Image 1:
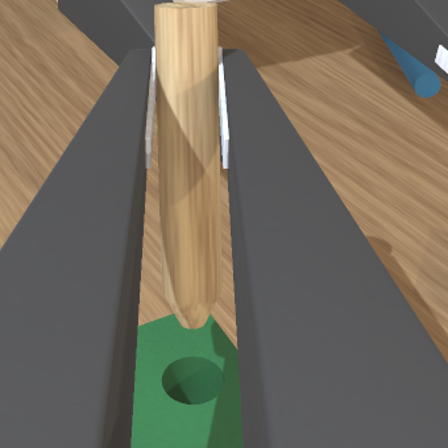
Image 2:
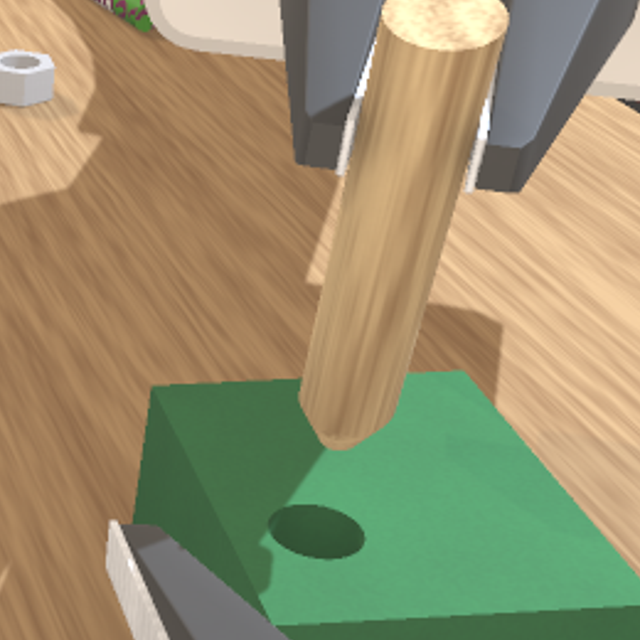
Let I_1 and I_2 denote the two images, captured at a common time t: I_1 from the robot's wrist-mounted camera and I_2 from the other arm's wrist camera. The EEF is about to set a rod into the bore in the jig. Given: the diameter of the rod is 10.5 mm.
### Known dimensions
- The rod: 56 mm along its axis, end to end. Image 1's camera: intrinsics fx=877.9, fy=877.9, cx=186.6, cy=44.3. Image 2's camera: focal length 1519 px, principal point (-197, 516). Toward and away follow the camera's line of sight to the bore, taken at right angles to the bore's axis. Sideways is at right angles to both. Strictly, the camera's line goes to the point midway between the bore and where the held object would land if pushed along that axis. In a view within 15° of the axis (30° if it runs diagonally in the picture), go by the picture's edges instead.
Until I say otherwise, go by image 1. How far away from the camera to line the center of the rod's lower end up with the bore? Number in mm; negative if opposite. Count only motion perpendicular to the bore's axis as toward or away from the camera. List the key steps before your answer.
Image 1: tip at (192, 323), bore at (193, 379)
Image 2: tip at (337, 437), bore at (316, 531)
Let g be the gap along the axis, d the offset away from image 1's camera, and s the offset to the right in image 1
s ≈ 0.0 mm
In image 1 it looks 9.3 mm out along the axis: 0.7 g + 0.72 d = 9.3
In image 2 it looks 11.2 mm out along the axis: 0.83 g - 0.56 d + 0.01 s = 11.2
Solving: g = 13.4 mm, d = -0.1 mm
So: 0.1
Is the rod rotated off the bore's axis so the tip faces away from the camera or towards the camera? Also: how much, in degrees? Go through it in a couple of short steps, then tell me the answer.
If it were straight, the rod would be seen about 48° from end-on
It's seen about 64° from end-on
Its top leans 64 - 48 = 16° away from the camera, so its tip points towards the camera
So: towards, 16°
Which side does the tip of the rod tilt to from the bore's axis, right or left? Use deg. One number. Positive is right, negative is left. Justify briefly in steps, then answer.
Tip at (192, 323)
50 mm back along its center line: (186, 40)
If it were straight, that would be at (192, 67)
The difference has a component of 6.0 px left
At about 6.28 px/mm, that's 6.0 / 6.28 = 1.0 mm
Its top leans asin(1.0 / 50) = 1° that way, so its tip points right
So: 1
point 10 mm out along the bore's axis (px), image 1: (192, 337)
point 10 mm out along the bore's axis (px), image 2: (331, 462)
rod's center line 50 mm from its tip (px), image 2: (430, 73)
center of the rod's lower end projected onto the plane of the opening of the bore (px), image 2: (316, 530)
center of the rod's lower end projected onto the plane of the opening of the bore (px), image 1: (192, 380)
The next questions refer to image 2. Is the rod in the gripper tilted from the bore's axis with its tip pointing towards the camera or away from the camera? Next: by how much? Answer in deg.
away, 17°
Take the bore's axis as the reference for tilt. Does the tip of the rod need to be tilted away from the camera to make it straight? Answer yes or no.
no
